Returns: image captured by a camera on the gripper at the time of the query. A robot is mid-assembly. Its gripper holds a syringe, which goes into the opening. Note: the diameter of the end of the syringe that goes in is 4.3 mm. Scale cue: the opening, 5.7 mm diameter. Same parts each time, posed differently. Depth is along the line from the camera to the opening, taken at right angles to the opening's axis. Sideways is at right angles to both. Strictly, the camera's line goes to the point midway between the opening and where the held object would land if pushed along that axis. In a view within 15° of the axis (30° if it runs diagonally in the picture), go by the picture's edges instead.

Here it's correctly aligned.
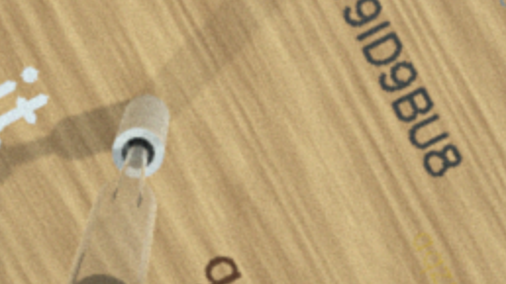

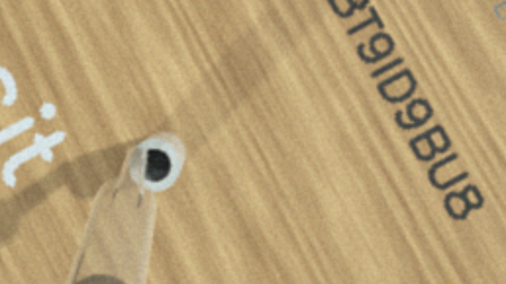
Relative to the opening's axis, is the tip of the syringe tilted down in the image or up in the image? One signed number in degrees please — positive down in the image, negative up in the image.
-13
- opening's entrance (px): (154, 165)

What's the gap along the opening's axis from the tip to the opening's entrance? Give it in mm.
Can't tell exactly when looking along the axis: probably 0 to 3 mm. A look from the side would settle it.

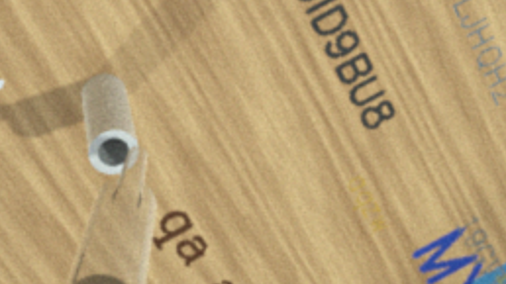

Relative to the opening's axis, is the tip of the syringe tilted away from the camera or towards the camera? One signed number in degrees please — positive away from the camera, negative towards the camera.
14
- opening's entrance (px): (113, 152)
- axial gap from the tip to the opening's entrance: 5.8 mm

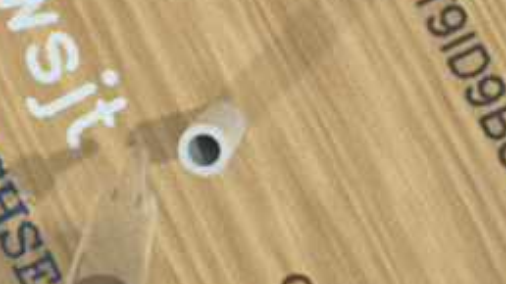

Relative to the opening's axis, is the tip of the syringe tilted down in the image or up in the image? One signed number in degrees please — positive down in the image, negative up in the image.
-5
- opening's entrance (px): (203, 150)
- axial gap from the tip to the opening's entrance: 1.9 mm

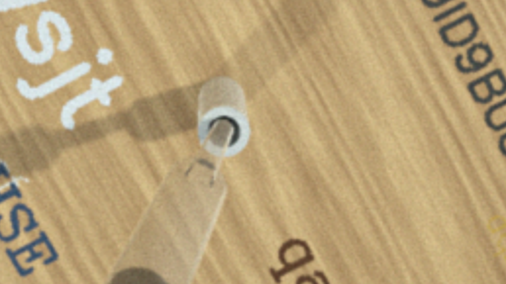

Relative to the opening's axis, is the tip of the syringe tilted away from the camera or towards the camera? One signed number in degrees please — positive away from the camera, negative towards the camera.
-4
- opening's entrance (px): (223, 131)
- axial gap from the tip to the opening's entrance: 2.7 mm

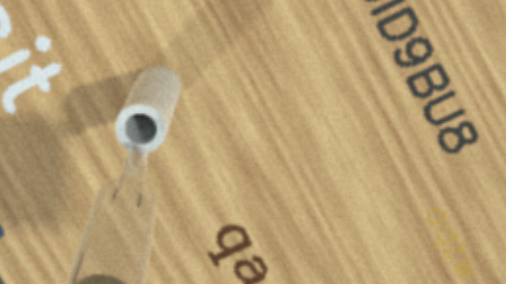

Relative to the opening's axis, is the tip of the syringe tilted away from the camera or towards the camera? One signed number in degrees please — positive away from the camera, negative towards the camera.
6
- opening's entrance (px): (140, 128)
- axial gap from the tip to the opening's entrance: 3.0 mm

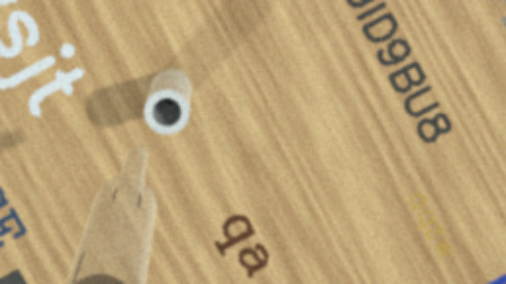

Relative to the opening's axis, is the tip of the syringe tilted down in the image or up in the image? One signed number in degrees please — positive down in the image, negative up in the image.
-2
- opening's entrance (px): (166, 112)

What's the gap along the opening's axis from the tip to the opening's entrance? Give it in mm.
Can't tell exactly when looking along the axis: probably 8 to 26 mm. A look from the side would settle it.

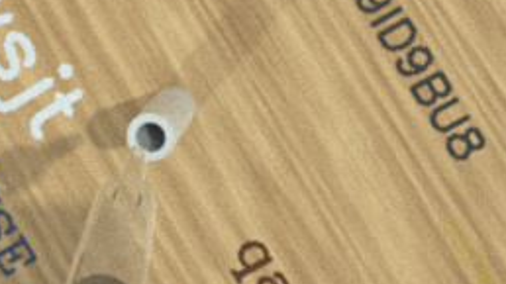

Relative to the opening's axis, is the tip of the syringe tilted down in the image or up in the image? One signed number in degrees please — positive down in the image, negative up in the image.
-1
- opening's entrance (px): (150, 137)
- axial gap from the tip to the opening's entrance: 11.8 mm
